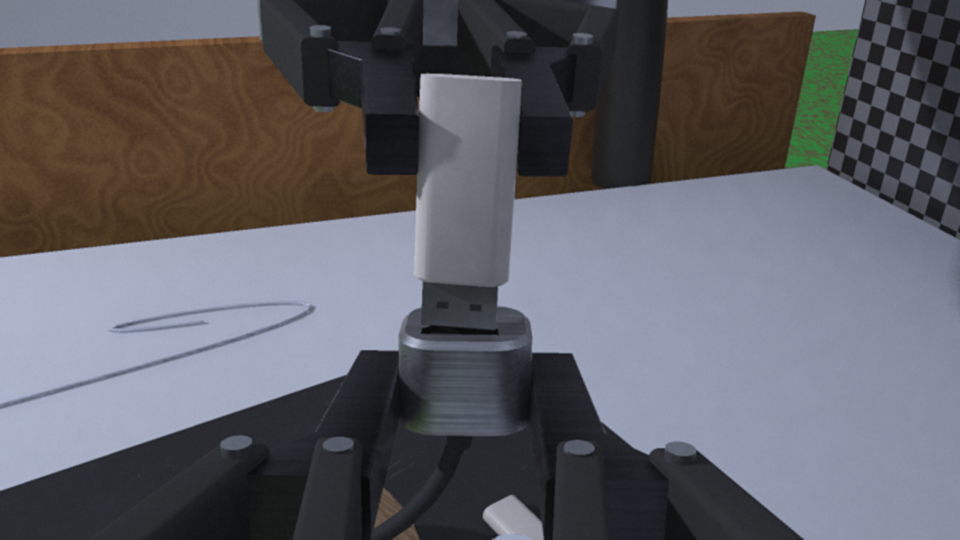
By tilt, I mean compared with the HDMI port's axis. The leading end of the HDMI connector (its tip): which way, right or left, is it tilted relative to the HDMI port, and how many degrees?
Left, 2°
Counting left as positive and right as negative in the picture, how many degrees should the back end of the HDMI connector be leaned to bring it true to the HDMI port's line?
2°
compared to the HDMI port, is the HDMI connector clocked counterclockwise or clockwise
clockwise
